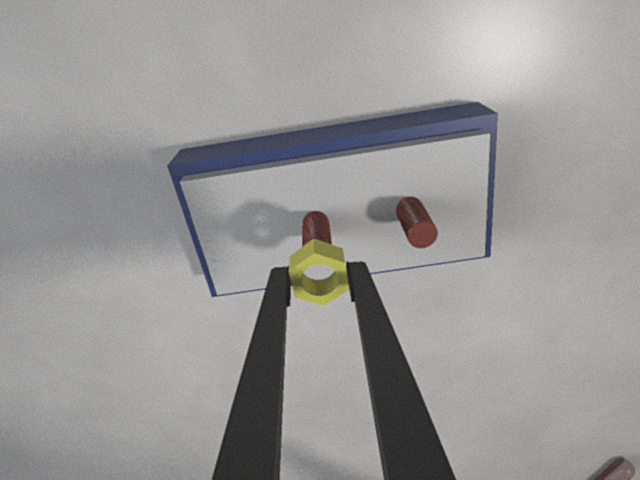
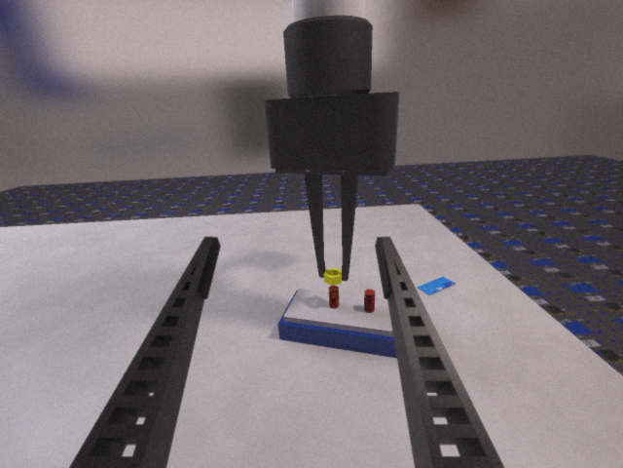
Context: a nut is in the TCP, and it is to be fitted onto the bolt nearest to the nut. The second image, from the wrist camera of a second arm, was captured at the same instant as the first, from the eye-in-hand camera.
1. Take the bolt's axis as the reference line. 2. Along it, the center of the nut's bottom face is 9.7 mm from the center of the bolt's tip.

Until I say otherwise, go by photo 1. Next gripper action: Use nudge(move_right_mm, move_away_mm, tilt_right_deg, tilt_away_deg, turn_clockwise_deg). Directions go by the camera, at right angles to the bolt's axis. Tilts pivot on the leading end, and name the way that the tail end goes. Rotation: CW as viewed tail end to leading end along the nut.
nudge(-0.1, 0.1, 0, 0, 0)
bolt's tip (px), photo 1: [317, 251]
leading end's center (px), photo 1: [318, 264]
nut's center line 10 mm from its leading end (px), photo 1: [319, 280]
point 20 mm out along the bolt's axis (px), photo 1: [319, 281]
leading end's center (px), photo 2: [333, 280]
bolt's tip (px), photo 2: [333, 287]
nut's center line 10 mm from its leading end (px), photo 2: [333, 272]
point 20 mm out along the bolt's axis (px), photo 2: [333, 272]
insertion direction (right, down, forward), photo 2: [0.05, 0.92, 0.39]
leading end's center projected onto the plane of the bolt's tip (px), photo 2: [333, 287]
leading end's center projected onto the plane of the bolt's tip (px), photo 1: [317, 251]
